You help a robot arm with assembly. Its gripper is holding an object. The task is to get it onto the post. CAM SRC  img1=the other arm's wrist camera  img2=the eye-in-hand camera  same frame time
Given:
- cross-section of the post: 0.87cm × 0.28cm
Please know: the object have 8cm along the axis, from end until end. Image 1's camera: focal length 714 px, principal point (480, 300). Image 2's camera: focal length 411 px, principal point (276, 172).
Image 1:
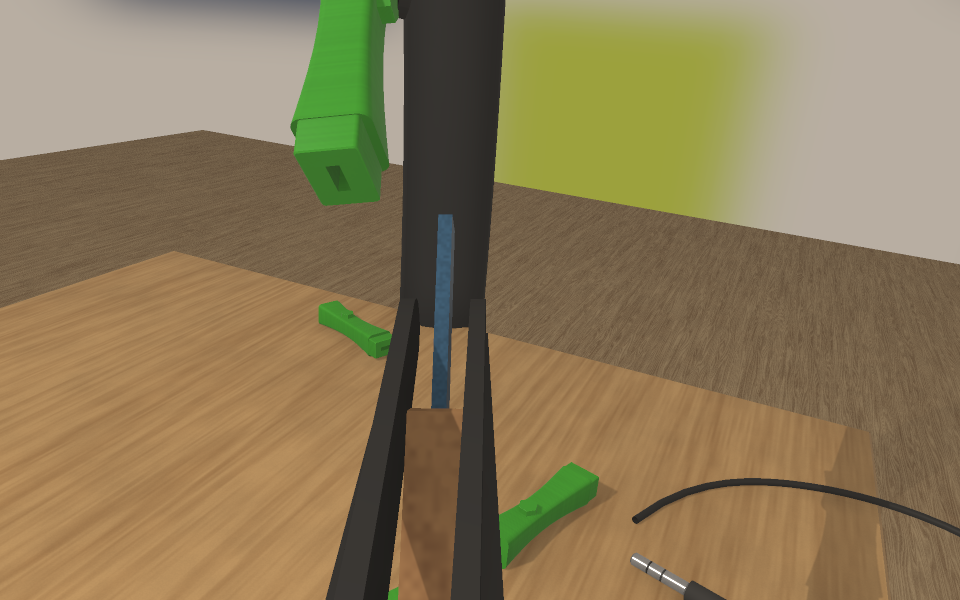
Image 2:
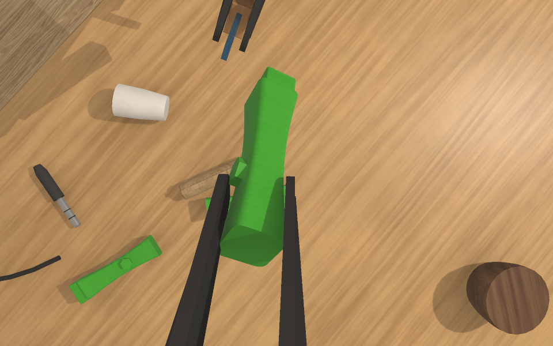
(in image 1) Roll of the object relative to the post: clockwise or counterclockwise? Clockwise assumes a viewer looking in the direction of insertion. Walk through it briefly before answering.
Across its leading end, its midline runs from (308, 181) to (369, 176)
Matched to the post, that would run from (307, 179) to (370, 177)
So it's rolled about 6° clockwise
Final answer: clockwise
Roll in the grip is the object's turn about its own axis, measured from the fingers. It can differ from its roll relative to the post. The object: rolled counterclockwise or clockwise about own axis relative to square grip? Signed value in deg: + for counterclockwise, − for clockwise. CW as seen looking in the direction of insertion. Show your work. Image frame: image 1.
Across its leading end, its midline runs from (308, 181) to (369, 176)
Square in the fingers, that would run from (306, 172) to (370, 184)
So it's rolled about 26° clockwise
Final answer: -26
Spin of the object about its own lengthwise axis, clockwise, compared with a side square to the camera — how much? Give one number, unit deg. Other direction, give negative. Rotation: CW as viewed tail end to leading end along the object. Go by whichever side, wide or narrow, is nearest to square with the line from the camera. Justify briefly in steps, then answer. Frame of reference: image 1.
Across its leading end, its midline runs from (308, 181) to (369, 176)
Square to the camera, that would run from (306, 174) to (370, 182)
So it's rolled about 20° clockwise
Final answer: +20
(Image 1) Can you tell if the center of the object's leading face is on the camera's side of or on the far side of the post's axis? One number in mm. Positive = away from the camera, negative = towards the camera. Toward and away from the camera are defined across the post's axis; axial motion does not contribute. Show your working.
Image 1: leading end at (338, 178), post at (446, 222)
Image 2: leading end at (272, 88), post at (226, 51)
Let g be the gap along the axis, d the offset away from image 1's camera, and s the offset to the right in image 1
s ≈ -22.8 mm
In image 1 it looks 8.5 mm out along the axis: 0.92 g - 0.38 d - 0.03 s = 8.5
In image 2 it looks 7.2 mm out along the axis: 0.41 g + 0.89 d + 0.18 s = 7.2
Solving: g = 11.5 mm, d = 7.4 mm
Final answer: +7.4
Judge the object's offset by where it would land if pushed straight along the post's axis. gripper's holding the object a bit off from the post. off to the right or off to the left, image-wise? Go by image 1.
to the left
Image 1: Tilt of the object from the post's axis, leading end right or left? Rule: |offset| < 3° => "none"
none
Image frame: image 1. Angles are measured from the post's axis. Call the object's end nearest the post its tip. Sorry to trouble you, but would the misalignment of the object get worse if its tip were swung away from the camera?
No
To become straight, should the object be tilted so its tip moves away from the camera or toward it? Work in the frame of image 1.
It should be tilted so its tip moves away from the camera.
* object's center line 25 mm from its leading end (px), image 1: (346, 89)
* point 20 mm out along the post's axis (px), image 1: (449, 135)
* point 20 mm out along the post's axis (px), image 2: (219, 70)
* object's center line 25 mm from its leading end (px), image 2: (266, 127)
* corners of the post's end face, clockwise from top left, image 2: (226, 41), (232, 43), (226, 61), (220, 58)
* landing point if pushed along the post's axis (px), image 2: (273, 77)
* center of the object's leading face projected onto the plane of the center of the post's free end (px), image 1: (334, 228)
